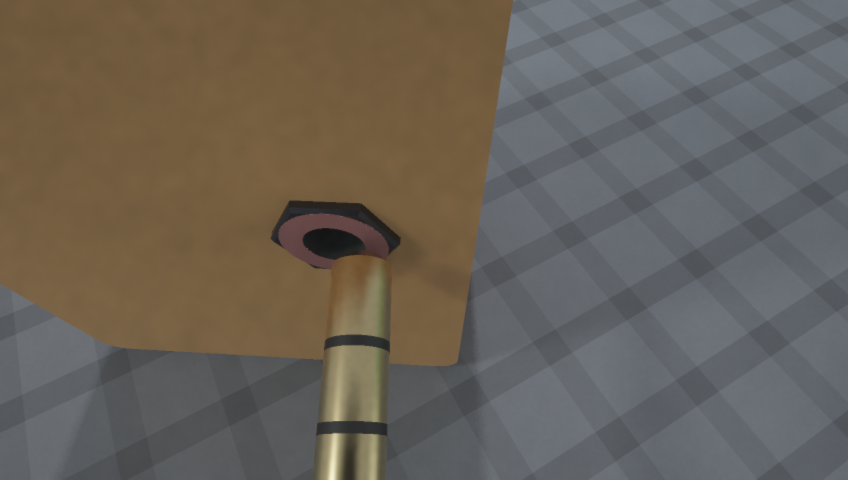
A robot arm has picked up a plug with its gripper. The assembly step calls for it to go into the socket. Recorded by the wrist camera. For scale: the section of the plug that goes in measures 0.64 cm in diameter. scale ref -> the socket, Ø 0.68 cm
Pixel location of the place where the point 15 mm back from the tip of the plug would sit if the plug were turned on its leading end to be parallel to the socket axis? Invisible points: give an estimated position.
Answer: (341, 404)
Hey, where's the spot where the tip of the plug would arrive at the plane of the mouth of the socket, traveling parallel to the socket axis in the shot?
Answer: (364, 247)
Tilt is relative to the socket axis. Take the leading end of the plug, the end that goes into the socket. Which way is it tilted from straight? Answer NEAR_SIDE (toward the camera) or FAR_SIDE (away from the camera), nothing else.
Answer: NEAR_SIDE
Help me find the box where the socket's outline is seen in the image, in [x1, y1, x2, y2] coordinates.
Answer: [302, 227, 365, 260]
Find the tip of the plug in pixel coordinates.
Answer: (362, 259)
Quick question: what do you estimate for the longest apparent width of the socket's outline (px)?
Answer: 64
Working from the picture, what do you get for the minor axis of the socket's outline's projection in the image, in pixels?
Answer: 31
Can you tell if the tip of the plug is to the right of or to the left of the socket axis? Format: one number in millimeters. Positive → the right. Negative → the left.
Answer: 3.2
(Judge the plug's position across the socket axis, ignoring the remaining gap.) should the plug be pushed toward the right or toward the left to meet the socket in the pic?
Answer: toward the left
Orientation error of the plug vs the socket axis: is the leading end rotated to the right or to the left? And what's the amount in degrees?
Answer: 4.5° left
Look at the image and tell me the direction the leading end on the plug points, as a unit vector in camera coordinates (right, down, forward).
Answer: [0.00, -0.90, 0.44]
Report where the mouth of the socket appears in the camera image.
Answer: (334, 244)
